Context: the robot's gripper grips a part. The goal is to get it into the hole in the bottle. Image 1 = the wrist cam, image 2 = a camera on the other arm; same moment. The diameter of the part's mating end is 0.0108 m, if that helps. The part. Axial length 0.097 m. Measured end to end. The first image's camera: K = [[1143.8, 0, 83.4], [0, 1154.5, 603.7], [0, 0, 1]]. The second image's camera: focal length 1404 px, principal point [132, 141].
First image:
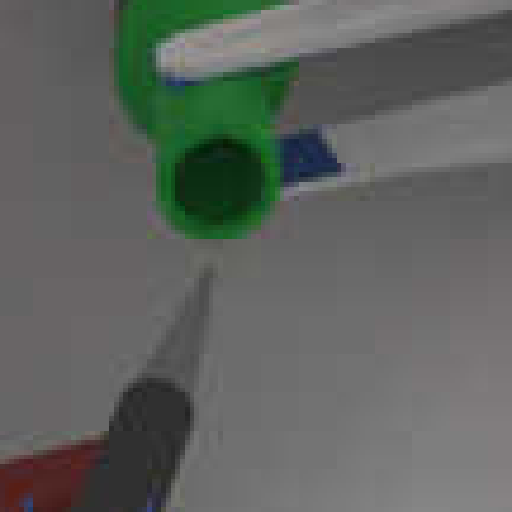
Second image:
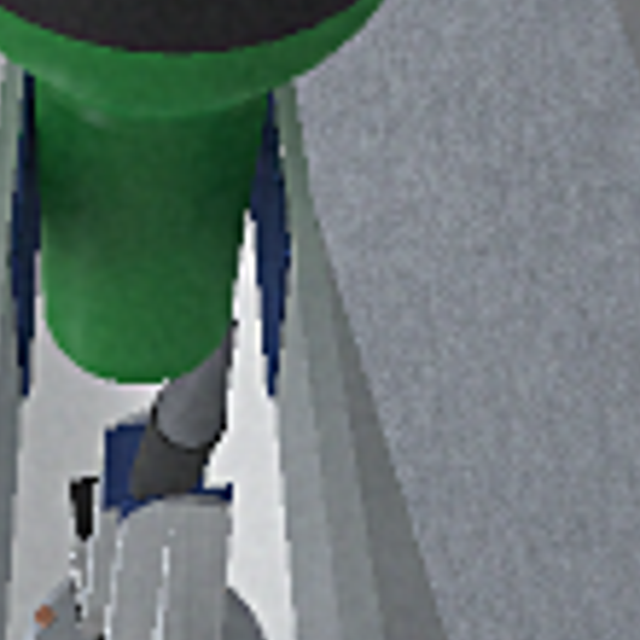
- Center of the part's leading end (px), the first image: [209, 273]
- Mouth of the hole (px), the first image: [218, 183]
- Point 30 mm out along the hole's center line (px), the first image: [227, 260]
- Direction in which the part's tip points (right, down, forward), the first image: [0.26, -0.66, 0.71]
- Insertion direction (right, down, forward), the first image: [0.04, -0.68, 0.73]
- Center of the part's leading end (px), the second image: [229, 322]
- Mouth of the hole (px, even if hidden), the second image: [137, 302]
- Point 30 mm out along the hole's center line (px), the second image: [129, 416]
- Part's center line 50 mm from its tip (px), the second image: [187, 419]
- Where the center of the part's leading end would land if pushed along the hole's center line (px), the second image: [236, 280]
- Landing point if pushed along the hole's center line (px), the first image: [207, 248]
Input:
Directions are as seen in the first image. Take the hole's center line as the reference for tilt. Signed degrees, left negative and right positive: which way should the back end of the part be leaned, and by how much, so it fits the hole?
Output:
+12°
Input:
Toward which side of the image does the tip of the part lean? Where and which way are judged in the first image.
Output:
Right
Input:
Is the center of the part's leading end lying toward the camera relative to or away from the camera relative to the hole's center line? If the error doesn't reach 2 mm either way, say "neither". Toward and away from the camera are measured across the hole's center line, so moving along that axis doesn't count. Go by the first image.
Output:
Away
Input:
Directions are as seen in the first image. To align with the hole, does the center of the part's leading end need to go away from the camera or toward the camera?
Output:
Toward
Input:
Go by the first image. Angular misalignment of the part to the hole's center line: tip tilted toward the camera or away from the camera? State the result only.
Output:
Away
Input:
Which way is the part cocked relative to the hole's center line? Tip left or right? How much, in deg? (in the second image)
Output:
Right, 4°
